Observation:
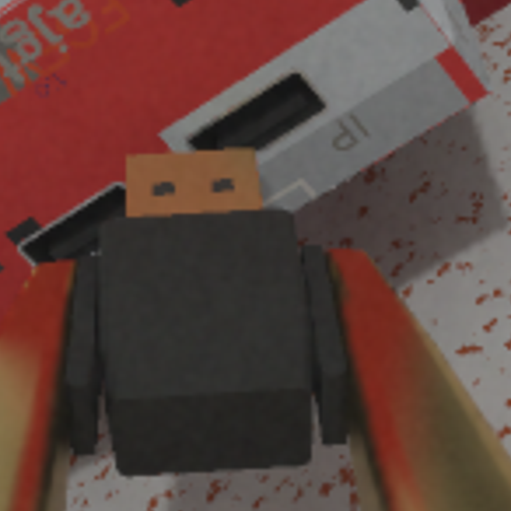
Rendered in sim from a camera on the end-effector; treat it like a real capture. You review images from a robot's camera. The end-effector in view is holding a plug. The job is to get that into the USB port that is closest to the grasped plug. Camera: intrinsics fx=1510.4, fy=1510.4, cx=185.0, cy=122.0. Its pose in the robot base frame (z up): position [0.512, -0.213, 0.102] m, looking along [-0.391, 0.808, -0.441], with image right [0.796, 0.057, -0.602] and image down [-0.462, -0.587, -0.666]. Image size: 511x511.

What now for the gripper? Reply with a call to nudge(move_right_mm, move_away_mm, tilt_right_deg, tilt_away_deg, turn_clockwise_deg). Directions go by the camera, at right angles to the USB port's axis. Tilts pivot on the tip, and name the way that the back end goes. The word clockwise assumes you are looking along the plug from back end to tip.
nudge(6.4, -2.8, -2, -2, -35)

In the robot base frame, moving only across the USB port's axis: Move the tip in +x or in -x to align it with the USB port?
+x

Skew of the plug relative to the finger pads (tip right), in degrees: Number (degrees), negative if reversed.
-2

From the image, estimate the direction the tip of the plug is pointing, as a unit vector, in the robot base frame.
[-0.10, 0.99, 0.04]

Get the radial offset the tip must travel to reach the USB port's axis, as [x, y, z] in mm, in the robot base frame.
[6.9, 0.7, -1.2]
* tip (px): (190, 169)
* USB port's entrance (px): (256, 123)
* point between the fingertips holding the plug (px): (202, 283)
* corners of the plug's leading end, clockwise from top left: (124, 153), (254, 146), (255, 185), (127, 192)
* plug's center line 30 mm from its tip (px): (210, 401)
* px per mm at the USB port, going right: 10.7
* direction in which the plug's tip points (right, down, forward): [-0.05, -0.57, 0.82]
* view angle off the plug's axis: 36°
